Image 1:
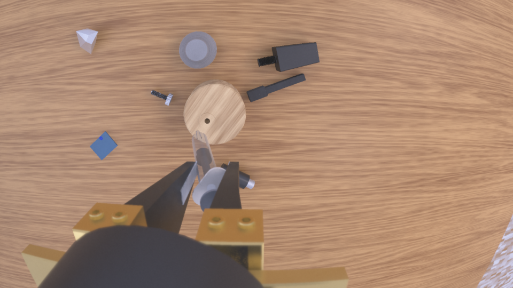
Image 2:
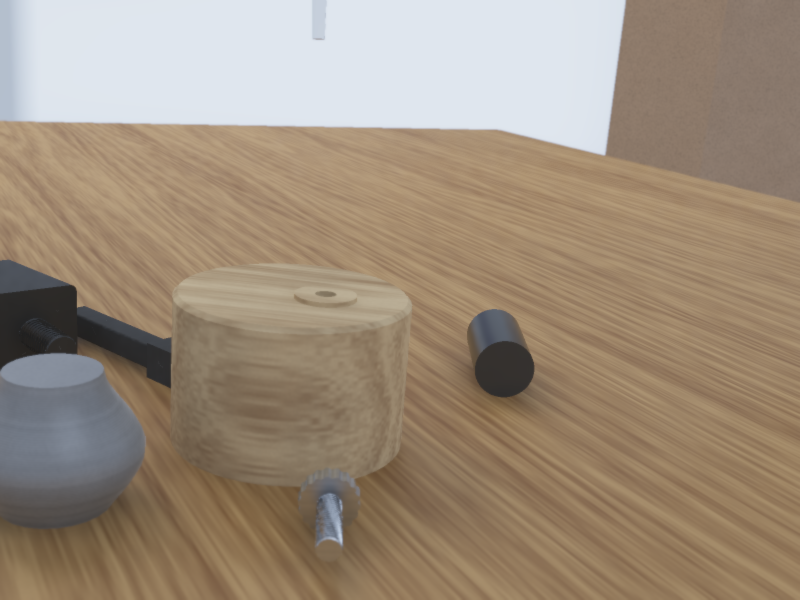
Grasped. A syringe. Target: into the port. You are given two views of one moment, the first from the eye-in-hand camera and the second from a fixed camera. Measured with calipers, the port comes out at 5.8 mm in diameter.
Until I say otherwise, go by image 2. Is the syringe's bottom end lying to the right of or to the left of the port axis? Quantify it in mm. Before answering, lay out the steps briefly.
Tip at [318, 39], port at [325, 293]
Gap along the axis ≈ 66.1 mm
Pushed straight in, it lands at [304, 301]
Its miss has a component of 20.7 px to the left
Scale that way ≈ 3.8 px/mm
Offset = 20.7 / 3.8 = 5.4 mm
=> 5.4 mm left
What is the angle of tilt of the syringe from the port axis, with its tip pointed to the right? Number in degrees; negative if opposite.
2
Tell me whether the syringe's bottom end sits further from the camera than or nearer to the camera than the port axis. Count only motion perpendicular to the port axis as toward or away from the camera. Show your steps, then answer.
Image 2: tip at [318, 39], port at [325, 293]
Image 1: tip at [197, 131], port at [207, 121]
Let g be the gap along the axis, d the offset away from image 2's camera, and s the offset to the right in image 2
s ≈ -5.5 mm
In image 2 it looks 61.4 mm out along the axis: 0.96 g + 0.27 d = 61.4
In image 1 it looks -6.2 mm across the axis (right is positive): 0.97 d - 0.25 s = -6.2
Solving: g = 66.2 mm, d = -7.8 mm
=> Nearer
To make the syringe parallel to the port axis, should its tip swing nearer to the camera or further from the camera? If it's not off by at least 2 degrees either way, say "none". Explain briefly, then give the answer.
If it were straight, the syringe would be seen about 88° from end-on
It's seen about 96° from end-on
Its rear end leans 96 - 88 = 8° further from the camera, so its tip points nearer to the camera
=> Further
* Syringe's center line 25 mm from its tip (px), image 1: [200, 142]
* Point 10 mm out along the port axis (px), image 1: [206, 123]
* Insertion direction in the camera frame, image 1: [-0.12, -0.33, 0.94]
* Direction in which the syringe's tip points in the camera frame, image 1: [-0.26, -0.34, 0.90]
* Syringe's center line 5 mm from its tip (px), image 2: [318, 17]
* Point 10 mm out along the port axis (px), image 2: [327, 257]
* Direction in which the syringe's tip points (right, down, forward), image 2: [-0.03, 0.99, 0.14]
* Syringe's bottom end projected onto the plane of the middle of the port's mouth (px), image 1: [202, 113]
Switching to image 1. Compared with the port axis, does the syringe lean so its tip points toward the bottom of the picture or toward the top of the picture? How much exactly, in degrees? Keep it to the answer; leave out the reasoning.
2 degrees up
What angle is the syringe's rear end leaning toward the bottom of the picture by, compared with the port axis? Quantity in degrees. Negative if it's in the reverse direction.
2
